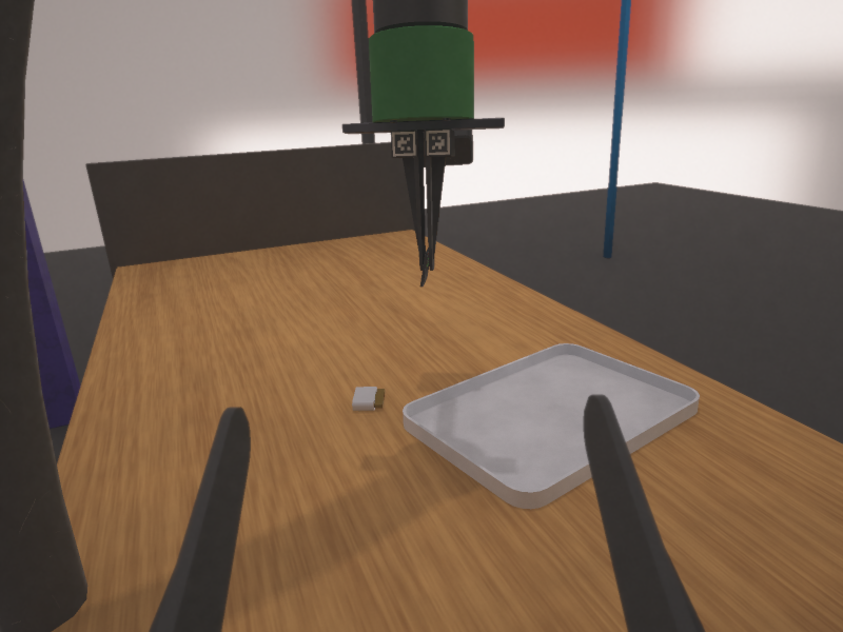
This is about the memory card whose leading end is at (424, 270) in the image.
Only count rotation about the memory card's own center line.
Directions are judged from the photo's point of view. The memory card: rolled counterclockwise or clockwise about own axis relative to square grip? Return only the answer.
clockwise
